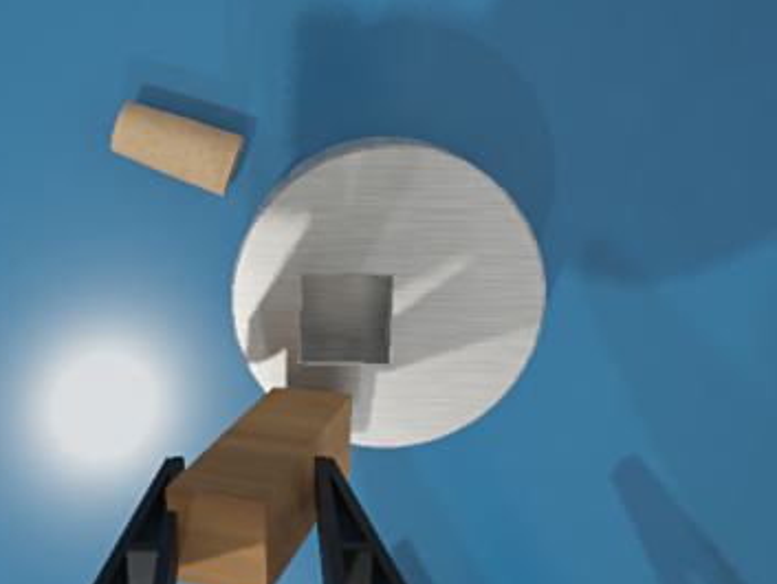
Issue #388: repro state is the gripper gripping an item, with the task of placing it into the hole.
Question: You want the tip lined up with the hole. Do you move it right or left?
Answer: right
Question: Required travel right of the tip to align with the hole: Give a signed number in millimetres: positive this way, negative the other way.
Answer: 7.3
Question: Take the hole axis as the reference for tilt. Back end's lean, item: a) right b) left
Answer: b
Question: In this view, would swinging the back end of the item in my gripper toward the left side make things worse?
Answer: Yes
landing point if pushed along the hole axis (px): (312, 413)
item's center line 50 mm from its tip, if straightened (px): (305, 537)
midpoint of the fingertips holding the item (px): (249, 477)
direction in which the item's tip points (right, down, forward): [0.36, -0.30, 0.88]
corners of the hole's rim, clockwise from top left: (301, 275), (392, 276), (389, 364), (300, 362)
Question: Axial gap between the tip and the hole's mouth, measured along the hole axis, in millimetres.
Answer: Hard to tell from nearly end-on: probably 5 to 27 mm. A look from the side would settle it.
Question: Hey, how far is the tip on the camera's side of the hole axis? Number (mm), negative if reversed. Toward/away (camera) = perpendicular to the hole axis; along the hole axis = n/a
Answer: -22.0
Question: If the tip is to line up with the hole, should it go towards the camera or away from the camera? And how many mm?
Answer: towards, 22.0 mm
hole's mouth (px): (345, 320)
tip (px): (311, 428)
